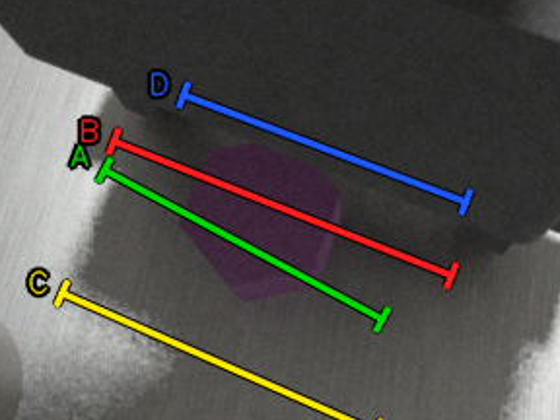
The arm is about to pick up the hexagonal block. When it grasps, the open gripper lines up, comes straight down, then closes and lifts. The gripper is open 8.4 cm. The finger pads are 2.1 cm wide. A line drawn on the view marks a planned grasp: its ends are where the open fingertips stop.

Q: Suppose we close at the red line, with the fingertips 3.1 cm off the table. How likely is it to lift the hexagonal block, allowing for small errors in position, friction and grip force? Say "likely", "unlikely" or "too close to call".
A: unlikely
